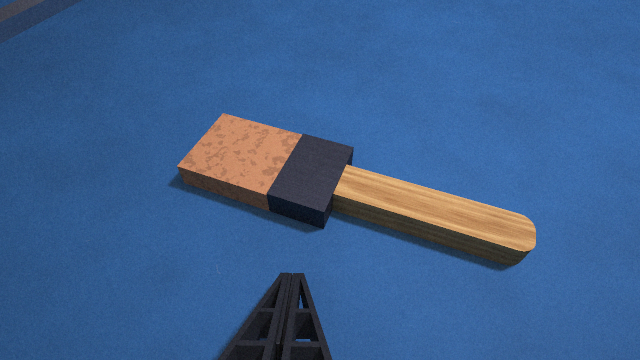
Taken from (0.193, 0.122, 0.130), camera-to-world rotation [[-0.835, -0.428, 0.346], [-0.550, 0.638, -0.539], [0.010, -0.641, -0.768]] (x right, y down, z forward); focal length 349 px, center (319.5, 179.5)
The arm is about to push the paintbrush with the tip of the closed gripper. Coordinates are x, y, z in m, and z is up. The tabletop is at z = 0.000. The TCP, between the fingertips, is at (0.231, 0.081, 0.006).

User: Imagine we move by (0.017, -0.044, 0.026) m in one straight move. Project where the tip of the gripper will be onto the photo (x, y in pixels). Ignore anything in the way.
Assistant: (319, 143)

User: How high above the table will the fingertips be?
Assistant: 0.032 m

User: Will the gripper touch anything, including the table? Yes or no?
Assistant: No
